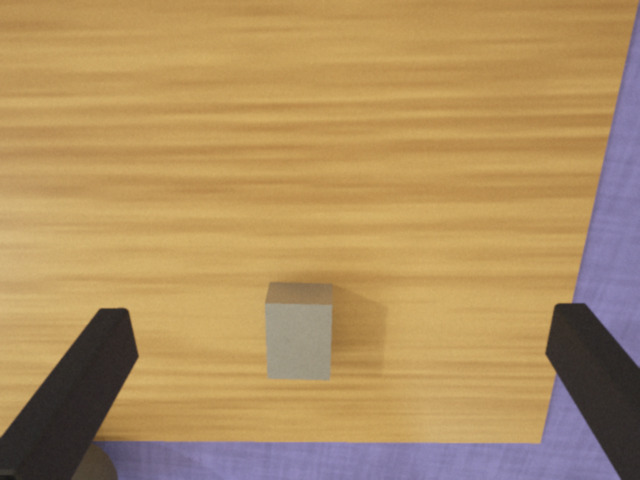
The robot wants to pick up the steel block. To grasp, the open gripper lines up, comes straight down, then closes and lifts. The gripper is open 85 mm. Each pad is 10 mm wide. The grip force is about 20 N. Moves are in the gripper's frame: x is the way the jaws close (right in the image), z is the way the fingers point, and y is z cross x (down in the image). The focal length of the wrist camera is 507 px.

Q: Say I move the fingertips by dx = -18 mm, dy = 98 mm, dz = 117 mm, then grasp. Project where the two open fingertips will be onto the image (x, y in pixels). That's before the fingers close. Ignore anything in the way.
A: [218, 358] and [389, 357]

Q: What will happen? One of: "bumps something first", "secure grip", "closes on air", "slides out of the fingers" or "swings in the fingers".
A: secure grip

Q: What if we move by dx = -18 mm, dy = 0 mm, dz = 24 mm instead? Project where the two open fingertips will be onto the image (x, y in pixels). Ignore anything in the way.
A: [96, 278] and [436, 273]
